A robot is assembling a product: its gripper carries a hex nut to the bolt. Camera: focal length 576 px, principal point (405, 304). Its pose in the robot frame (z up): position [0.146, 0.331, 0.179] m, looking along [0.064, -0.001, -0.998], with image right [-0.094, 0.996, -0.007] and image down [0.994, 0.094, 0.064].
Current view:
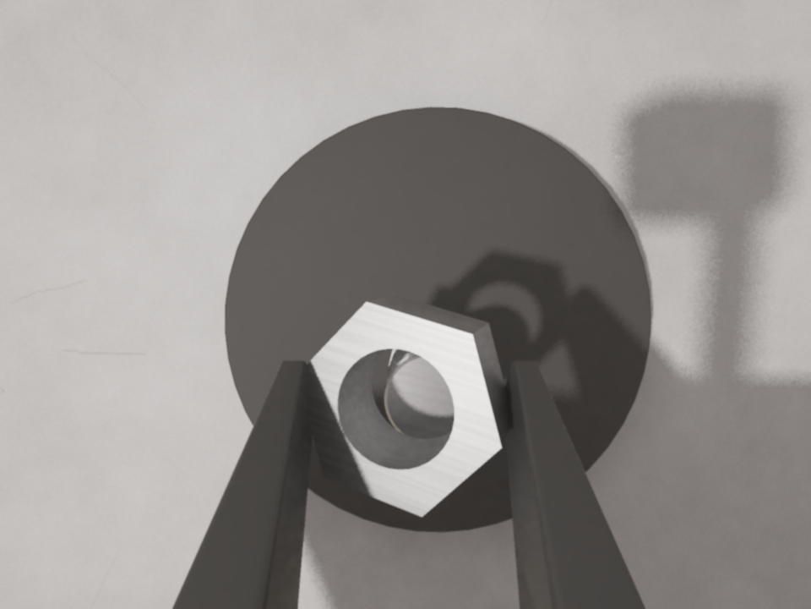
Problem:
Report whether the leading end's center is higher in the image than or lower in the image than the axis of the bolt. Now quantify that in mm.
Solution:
higher, 4 mm

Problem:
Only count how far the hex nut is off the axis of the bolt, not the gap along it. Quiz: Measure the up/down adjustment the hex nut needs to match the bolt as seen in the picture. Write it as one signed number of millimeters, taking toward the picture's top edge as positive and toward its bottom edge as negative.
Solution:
-4 mm

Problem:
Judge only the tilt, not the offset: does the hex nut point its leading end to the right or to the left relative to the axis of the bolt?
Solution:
right

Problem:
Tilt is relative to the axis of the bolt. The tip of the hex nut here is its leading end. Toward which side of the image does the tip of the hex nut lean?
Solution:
Right

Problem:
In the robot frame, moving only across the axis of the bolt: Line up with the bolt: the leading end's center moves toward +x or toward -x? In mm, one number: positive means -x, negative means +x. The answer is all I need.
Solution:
-4

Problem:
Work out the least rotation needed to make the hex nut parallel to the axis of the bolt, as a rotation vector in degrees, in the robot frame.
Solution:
[-16, -3, 0]

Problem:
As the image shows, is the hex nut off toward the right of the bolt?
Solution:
No

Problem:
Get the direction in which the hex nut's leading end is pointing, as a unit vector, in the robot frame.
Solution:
[-0.05, 0.28, -0.96]

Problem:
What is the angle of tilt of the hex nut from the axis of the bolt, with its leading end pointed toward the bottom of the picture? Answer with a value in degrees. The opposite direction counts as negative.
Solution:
-1
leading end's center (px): (421, 387)
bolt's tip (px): (430, 399)
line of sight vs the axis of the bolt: 13°
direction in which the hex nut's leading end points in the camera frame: [0.29, -0.08, 0.95]
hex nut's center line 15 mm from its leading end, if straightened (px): (423, 405)
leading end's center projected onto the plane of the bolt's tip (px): (420, 380)
